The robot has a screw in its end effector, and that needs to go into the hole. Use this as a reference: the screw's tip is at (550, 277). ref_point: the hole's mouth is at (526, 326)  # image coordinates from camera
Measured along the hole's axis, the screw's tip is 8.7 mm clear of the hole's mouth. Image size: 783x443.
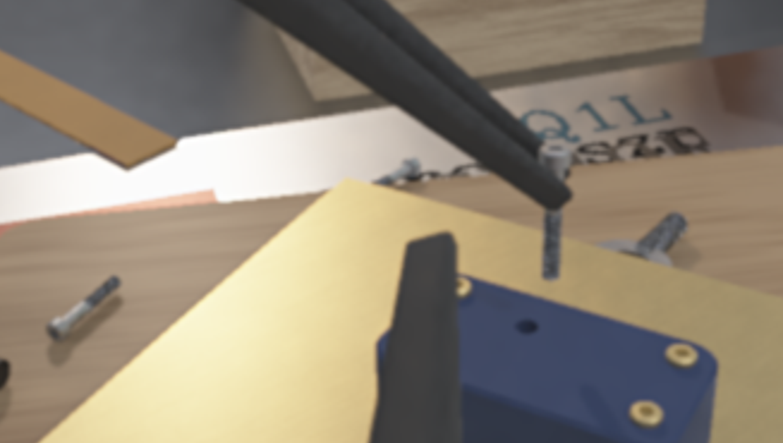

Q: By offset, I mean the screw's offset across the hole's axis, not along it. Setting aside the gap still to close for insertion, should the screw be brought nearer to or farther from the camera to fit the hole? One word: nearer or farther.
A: nearer
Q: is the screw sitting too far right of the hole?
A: yes
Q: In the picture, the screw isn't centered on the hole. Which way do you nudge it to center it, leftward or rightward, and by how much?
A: Leftward, 3.3 mm
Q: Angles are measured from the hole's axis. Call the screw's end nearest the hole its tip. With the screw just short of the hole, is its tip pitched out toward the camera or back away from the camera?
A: Out toward the camera
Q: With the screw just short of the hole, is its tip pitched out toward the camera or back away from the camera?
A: Out toward the camera
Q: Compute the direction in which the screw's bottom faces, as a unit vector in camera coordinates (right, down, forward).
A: [-0.01, 0.95, 0.32]
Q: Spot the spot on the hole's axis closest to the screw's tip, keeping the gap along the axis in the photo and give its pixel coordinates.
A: (528, 280)
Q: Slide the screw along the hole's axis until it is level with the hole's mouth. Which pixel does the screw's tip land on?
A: (548, 323)
